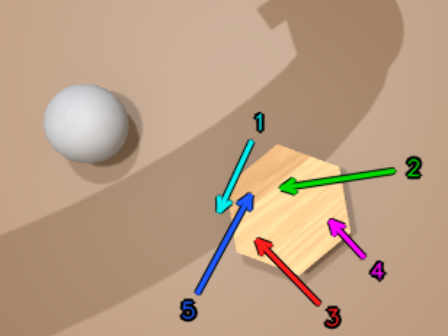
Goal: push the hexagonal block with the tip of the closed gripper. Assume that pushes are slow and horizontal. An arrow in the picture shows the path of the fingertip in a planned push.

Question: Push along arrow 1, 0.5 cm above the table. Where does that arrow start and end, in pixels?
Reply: From (251, 142) to (219, 210)

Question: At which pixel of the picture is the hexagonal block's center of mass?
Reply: (288, 209)

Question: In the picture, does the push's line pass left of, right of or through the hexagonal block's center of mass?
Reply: Left of it

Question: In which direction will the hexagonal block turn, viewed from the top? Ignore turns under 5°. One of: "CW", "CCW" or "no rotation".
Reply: CCW
